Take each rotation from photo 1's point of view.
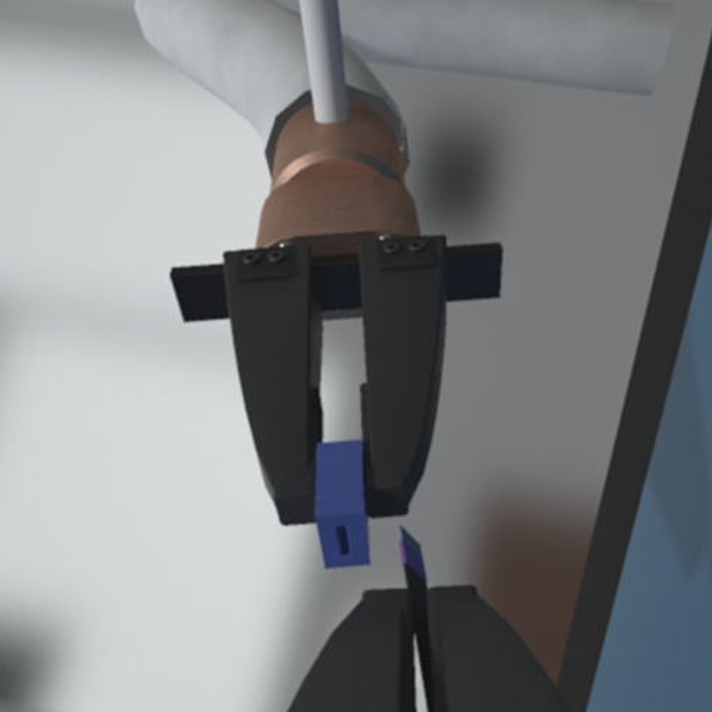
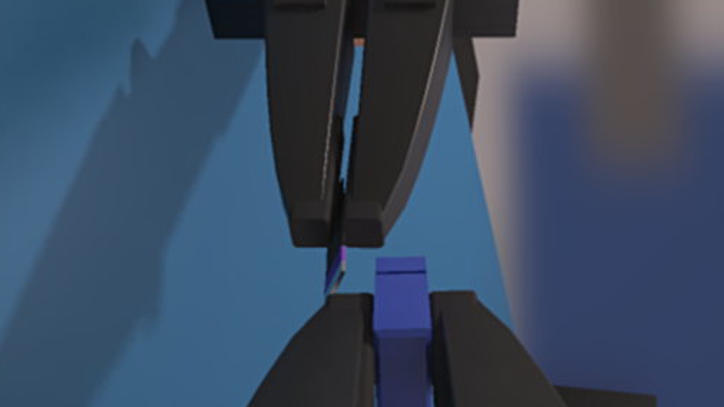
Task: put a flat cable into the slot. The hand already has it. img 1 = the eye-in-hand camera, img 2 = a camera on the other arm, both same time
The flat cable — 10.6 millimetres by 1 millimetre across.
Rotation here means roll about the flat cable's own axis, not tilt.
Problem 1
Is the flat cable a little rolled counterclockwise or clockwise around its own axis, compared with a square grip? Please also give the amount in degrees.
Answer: counterclockwise, 26 deg
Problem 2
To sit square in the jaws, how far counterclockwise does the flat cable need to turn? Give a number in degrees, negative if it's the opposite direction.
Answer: -26
